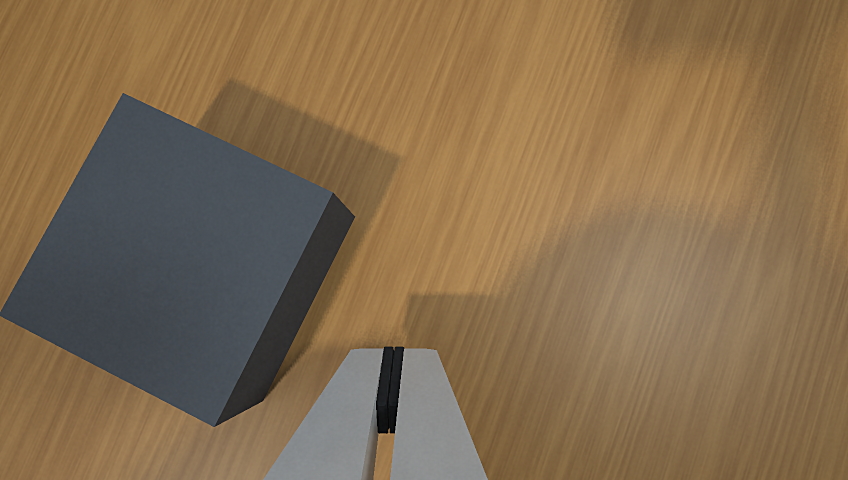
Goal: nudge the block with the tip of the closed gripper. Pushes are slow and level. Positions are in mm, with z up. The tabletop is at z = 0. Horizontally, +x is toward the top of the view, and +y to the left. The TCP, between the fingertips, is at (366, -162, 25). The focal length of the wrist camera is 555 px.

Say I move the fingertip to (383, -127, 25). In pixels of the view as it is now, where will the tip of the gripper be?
(245, 286)

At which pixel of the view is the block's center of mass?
(198, 259)

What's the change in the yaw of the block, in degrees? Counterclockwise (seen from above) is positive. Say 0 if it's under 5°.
0
